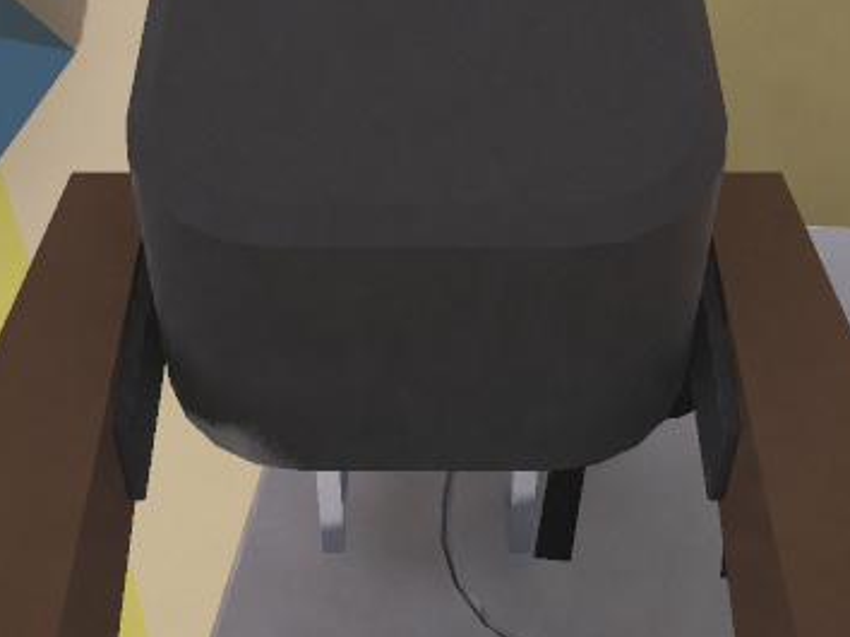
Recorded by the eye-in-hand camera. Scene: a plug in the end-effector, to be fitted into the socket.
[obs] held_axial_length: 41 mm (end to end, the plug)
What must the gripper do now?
Tilt the plug's back end 10.7° left, pivoting on its tip. Roll it 12.3° clockwise, as seen from its back end. Move the plug 16.1 mm right and 4.1 mm closer to the camera. Then slide it straight in.
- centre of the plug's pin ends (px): [426, 451]
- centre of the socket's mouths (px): [658, 454]
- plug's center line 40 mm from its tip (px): [426, 46]
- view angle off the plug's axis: 32.8°
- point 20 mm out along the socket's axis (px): [631, 284]
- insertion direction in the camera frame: [0.19, 0.70, 0.69]
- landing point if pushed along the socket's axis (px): [430, 461]
